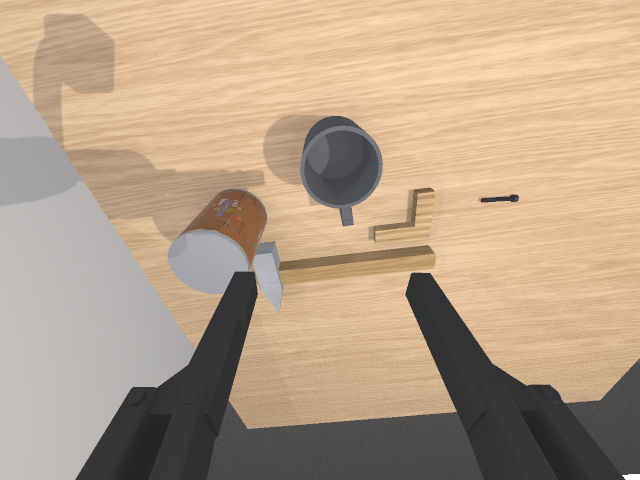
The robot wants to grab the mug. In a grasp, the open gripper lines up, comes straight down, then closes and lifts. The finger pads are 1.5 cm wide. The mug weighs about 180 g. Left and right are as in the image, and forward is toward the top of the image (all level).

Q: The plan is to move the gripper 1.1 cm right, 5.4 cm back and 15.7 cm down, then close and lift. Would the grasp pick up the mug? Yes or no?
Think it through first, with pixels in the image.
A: Open fingertips: (299, 226) and (364, 227)
Their height above the table: 4.7 cm
Way in: clear.
Between the pads: nothing. They close 0.4 cm to the side of it.
Answer: No

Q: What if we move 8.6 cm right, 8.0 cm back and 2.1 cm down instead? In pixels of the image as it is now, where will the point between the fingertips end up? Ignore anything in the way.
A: (441, 343)

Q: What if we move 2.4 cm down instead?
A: (330, 256)

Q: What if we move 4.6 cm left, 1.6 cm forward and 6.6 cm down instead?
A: (260, 203)

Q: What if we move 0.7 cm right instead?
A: (345, 283)
